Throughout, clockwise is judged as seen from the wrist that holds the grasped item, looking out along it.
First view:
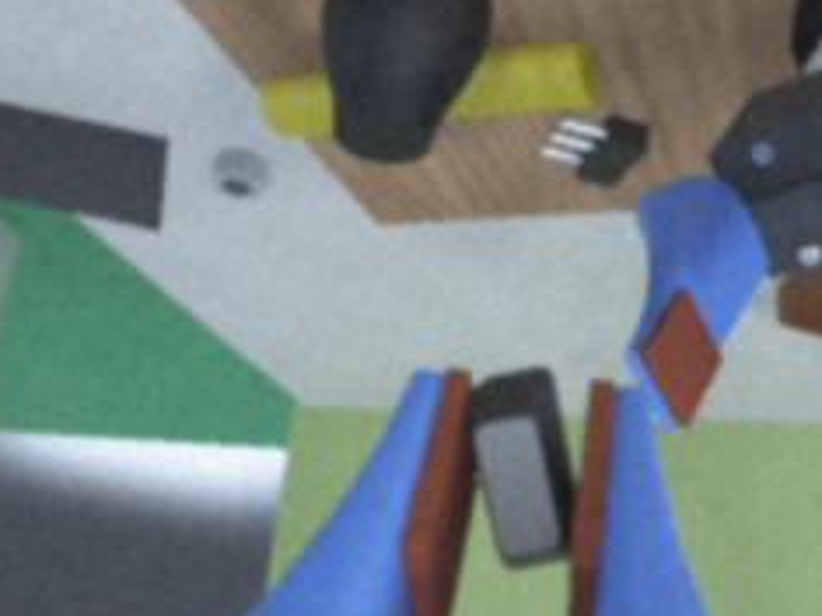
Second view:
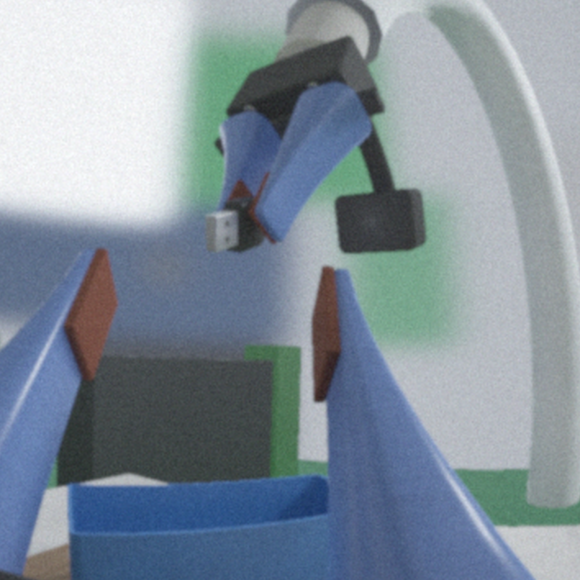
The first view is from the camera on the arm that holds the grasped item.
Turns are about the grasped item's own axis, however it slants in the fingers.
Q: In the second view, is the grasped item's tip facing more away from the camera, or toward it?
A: toward
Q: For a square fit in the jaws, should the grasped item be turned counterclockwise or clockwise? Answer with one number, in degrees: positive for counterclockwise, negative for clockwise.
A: -16
